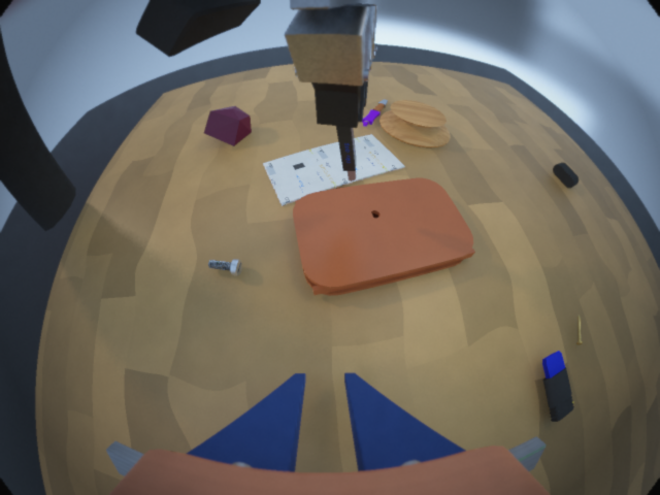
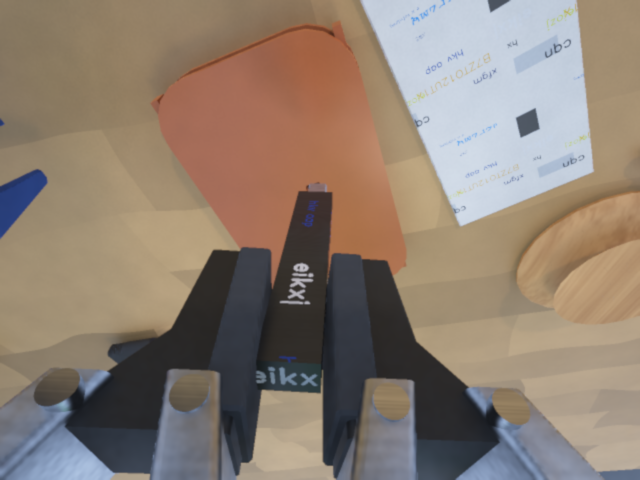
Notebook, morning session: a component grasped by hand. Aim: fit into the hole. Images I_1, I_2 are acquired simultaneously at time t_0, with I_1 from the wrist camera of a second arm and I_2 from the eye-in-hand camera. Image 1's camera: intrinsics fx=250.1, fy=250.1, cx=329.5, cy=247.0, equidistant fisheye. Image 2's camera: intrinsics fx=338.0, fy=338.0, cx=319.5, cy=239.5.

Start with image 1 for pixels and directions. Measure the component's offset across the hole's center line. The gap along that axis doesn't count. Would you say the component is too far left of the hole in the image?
Yes
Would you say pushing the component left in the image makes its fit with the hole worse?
Yes
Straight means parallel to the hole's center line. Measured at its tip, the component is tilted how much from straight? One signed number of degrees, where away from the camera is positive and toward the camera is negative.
+4°
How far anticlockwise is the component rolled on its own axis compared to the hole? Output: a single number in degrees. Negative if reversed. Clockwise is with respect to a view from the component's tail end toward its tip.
-20
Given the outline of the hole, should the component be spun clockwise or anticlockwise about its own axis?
anticlockwise
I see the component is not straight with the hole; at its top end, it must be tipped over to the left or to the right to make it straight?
It must be tipped to the right.
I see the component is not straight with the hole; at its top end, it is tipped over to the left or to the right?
It is tipped to the left.
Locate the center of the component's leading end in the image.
(351, 177)
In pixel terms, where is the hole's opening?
(375, 214)
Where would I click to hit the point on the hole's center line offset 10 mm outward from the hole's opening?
(377, 204)
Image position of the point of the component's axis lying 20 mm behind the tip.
(348, 152)
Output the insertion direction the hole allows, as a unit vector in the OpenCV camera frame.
[0.00, 0.54, 0.84]
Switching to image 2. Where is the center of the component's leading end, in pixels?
(317, 188)
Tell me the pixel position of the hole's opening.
(314, 188)
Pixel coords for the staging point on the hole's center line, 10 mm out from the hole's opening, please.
(313, 201)
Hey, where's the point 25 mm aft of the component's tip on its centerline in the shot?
(311, 227)
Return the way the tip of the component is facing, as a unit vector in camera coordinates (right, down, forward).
[0.06, -0.54, 0.84]
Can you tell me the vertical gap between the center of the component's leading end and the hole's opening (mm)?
30
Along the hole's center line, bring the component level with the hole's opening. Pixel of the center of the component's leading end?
(318, 147)
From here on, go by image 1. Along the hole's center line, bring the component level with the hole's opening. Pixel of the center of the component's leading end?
(348, 209)
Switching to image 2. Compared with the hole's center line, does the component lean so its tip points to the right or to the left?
right
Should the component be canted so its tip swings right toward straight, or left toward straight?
Left
